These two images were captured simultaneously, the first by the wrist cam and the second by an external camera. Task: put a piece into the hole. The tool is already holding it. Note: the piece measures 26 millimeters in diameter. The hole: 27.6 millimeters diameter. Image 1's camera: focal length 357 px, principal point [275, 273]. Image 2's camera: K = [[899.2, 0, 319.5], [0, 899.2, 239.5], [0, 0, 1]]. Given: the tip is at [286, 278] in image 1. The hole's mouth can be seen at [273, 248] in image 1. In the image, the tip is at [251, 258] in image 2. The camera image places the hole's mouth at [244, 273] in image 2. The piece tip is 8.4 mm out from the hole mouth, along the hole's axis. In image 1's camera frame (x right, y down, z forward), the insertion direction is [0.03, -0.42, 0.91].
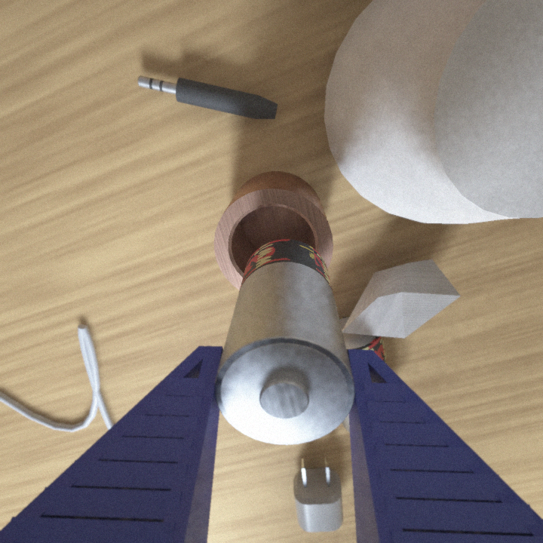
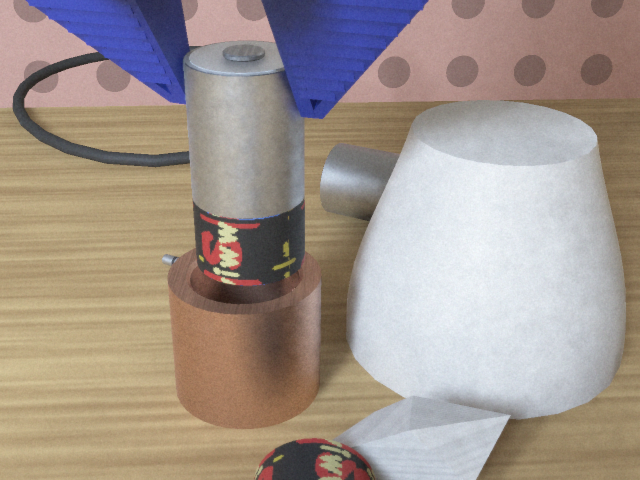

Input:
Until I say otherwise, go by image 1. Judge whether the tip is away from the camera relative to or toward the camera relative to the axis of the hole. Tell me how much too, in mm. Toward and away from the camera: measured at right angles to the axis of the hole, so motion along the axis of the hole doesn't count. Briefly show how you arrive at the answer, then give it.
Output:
Image 1: tip at [286, 278], hole at [273, 248]
Image 2: tip at [251, 258], hole at [244, 273]
Let g be the gap along the axis, d the offset away from image 1's camera, and s the offset to the right in image 1
s ≈ 4.6 mm
In image 1 it looks 8.7 mm out along the axis: 0.35 g + 0.93 d - 0.05 s = 8.7
In image 2 it looks 3.4 mm out along the axis: 0.87 g - 0.46 d - 0.2 s = 3.4
Solving: g = 8.4 mm, d = 6.4 mm
So: Away, 6.4 mm
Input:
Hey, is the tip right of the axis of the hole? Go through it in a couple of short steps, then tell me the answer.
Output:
Tip at [286, 278], hole at [273, 248]
Gap along the axis ≈ 8.4 mm
Pushed straight in, it lands at [286, 267]
Its miss has a component of 14.1 px right
Scale that way ≈ 3.04 px/mm
Offset = 14.1 / 3.04 = 4.6 mm
So: Yes
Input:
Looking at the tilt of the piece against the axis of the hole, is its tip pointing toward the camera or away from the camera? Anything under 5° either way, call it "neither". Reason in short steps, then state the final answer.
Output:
Tip at [286, 278]
50 mm back along its center line: [284, 396]
If it were straight, that would be at [285, 394]
The difference has a component of 1.4 px away from the camera
At about 4.18 px/mm, that's 1.4 / 4.18 = 0.3 mm
Its rear end leans asin(0.3 / 50) = 0° that way
So: neither
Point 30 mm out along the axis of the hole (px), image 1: [268, 291]
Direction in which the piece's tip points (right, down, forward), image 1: [0.03, -0.42, 0.91]
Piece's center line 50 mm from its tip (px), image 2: [243, 56]
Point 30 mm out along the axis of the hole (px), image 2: [241, 163]
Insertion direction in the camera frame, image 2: [-0.01, 0.88, 0.47]
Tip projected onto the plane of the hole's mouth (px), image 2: [251, 288]
